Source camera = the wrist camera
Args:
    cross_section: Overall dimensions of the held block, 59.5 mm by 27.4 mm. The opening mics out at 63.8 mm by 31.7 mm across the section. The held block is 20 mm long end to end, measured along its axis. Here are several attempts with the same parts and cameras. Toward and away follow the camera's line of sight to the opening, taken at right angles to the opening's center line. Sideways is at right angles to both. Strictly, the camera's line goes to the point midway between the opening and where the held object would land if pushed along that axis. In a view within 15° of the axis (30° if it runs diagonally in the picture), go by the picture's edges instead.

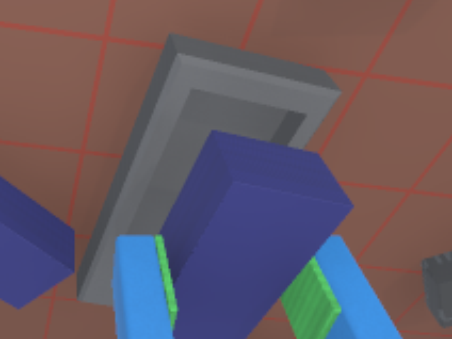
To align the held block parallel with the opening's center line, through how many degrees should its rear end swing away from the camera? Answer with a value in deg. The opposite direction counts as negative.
+1
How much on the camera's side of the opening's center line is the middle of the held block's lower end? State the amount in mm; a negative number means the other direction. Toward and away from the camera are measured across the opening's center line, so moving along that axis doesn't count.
-1

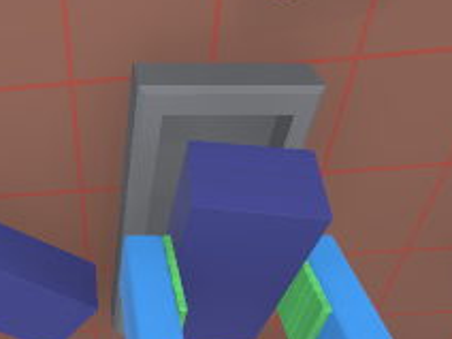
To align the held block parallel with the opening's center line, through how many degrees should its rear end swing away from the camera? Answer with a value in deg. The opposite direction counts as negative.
-6
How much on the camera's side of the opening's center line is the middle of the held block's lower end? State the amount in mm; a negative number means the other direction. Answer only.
0
